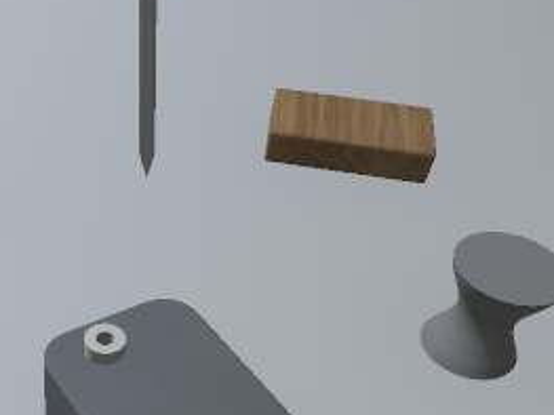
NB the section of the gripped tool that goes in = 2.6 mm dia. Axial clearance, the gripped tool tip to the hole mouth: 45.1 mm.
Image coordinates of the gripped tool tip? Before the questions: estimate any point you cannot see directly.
(146, 175)
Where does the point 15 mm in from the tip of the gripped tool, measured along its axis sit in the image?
(147, 86)
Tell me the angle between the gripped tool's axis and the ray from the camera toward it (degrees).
61.4 degrees
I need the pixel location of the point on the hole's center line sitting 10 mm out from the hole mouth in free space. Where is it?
(107, 304)
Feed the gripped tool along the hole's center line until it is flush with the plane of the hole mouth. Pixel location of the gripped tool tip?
(129, 358)
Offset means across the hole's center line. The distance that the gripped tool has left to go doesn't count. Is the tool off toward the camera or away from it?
toward
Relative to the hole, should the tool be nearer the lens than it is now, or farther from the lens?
Farther
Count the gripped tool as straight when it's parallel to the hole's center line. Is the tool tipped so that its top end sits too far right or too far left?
left
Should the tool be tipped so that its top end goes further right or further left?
right
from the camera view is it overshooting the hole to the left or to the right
to the right
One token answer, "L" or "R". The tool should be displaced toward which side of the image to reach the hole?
L
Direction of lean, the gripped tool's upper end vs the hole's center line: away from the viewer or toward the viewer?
away
